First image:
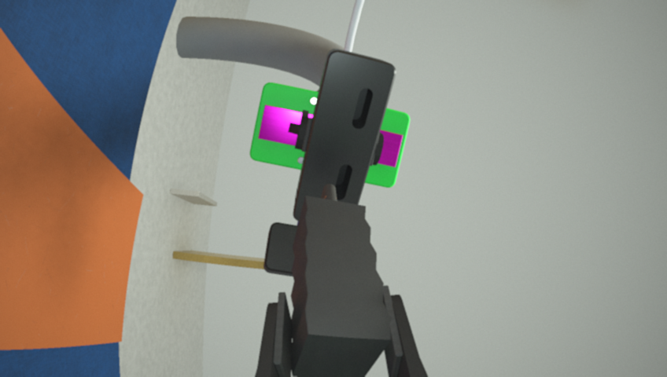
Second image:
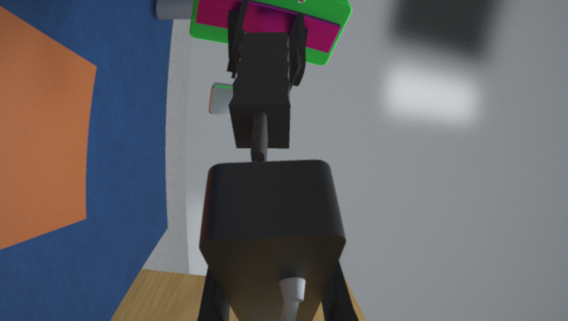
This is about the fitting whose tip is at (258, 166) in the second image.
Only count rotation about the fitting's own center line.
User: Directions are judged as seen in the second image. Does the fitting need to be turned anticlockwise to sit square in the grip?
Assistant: no
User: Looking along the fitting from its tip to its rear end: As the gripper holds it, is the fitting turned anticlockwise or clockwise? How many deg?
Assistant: 17° anticlockwise
